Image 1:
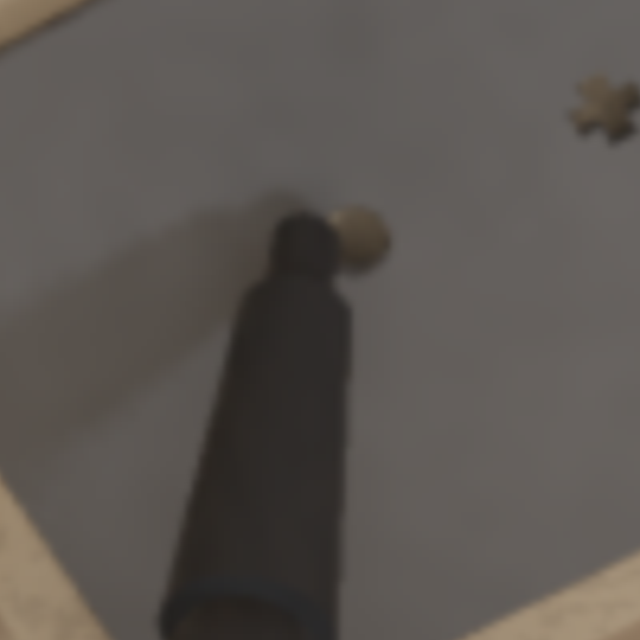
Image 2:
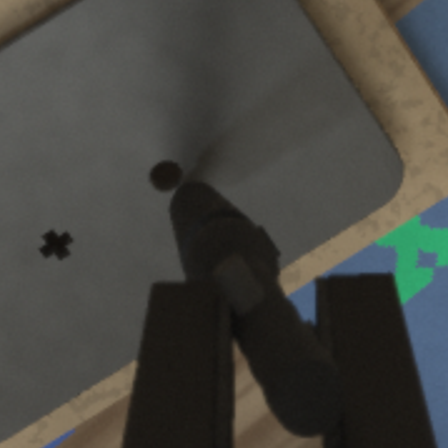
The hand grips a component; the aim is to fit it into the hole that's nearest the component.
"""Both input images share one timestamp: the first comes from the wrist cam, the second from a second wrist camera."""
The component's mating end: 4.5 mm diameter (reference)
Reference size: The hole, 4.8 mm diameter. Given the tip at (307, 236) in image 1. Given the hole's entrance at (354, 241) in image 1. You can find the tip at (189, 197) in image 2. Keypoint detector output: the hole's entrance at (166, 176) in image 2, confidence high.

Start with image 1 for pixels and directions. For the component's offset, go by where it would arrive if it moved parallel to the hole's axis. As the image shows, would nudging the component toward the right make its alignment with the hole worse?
No
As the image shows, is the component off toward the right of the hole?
No
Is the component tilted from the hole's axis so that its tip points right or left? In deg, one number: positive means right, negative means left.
5.6
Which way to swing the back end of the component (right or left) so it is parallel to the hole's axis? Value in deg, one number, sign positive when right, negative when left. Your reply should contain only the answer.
5.6
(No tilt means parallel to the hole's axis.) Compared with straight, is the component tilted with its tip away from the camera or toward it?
It's tilted with its tip toward the camera.
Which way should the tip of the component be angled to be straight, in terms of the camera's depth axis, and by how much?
Away from the camera, 19.0°
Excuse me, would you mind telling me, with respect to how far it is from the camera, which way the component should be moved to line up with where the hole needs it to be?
Farther from the camera
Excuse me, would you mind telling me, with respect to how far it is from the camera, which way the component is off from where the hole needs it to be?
Too near the camera
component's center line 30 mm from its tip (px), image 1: (251, 610)
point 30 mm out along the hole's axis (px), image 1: (358, 473)
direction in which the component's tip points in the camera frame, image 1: [0.14, -0.58, 0.81]
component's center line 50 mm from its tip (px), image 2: (248, 296)
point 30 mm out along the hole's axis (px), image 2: (172, 304)
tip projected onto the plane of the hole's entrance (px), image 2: (188, 186)
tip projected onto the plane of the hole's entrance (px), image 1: (307, 216)
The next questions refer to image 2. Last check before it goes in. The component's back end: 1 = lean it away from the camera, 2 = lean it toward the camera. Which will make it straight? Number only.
1
